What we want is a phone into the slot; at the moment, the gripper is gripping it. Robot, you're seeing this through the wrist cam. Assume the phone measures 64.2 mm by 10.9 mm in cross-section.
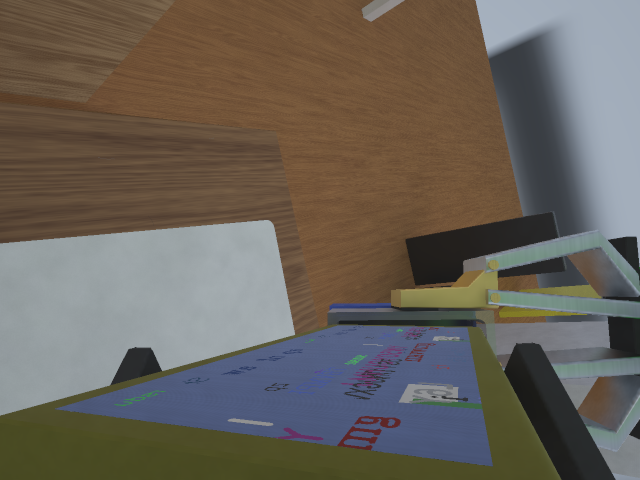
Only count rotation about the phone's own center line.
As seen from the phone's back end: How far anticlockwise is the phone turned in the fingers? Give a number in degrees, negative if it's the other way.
0
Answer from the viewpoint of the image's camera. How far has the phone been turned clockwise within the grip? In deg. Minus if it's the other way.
0
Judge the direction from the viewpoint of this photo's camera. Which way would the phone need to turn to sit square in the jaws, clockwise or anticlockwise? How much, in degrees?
0°
